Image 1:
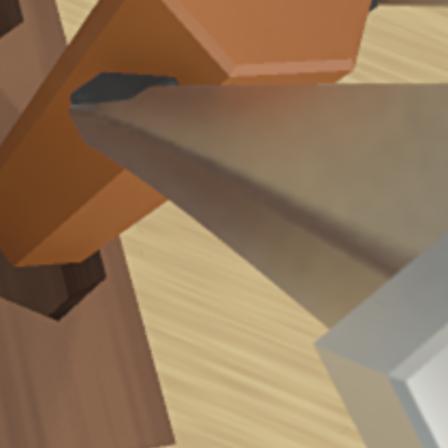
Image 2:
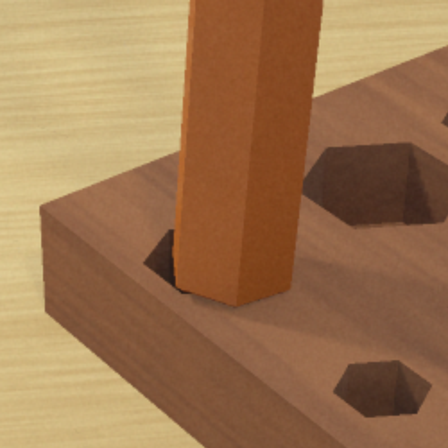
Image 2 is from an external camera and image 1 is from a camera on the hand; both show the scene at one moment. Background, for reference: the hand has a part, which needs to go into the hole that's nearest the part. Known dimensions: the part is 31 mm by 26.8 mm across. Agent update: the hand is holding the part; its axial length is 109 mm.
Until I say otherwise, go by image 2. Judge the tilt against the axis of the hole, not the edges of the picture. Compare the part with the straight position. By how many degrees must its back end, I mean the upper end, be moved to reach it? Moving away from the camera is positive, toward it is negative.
-3°

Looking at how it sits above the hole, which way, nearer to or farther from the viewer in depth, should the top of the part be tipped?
Toward the viewer

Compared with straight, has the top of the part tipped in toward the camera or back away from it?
It has tipped 3 degrees back away from the camera.

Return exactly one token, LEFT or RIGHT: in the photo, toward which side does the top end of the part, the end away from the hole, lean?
RIGHT

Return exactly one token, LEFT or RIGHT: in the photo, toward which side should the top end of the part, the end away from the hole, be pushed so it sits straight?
LEFT

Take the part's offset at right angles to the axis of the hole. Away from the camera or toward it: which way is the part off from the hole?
toward

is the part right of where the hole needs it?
yes

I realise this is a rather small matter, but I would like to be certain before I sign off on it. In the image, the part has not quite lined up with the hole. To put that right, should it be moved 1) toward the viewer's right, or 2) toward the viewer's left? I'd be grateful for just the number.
2
